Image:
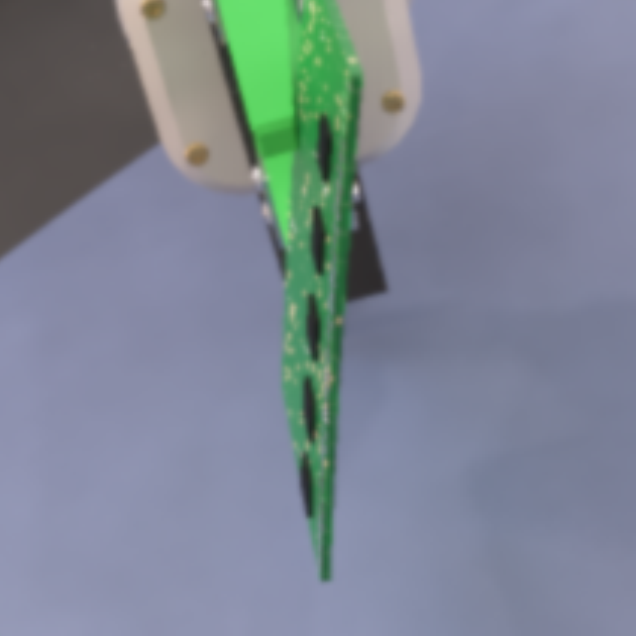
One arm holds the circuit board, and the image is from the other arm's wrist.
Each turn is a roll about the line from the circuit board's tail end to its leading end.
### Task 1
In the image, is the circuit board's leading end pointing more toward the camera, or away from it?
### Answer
toward
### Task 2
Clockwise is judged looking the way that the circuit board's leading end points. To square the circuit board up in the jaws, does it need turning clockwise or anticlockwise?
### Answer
clockwise
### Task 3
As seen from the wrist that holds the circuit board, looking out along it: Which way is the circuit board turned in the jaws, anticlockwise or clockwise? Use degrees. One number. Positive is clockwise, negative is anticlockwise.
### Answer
-17
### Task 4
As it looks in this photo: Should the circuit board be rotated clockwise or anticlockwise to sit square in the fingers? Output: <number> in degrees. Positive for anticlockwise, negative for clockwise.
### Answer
+17
